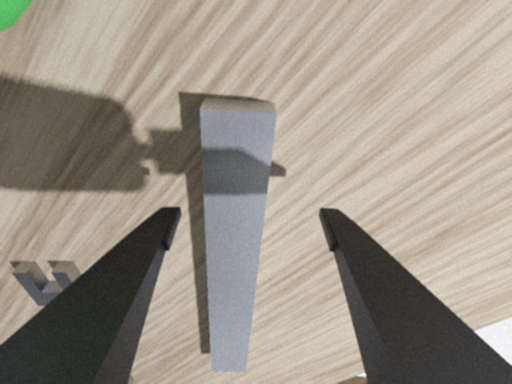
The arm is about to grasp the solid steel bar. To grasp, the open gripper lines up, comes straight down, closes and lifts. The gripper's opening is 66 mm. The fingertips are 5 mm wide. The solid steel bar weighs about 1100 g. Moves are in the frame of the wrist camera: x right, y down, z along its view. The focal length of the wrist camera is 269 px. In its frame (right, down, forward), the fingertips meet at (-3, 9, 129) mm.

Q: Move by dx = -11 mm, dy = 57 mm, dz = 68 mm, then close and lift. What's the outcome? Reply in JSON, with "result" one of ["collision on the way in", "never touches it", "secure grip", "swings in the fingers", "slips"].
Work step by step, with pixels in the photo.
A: Open fingertips: (192, 281) and (282, 281)
Their height above the table: 5 mm
Way in: clear.
The fingers overlap it by 11 mm from their tips.
Width at the pads: 33 mm
Once gripped, the pads press on it head-on.
Weight: about 1100 g
Center of mass: (232, 281), 3 mm horizontally from the middle of where it's gripped
The pads can hold that.
Answer: {"result": "secure grip"}
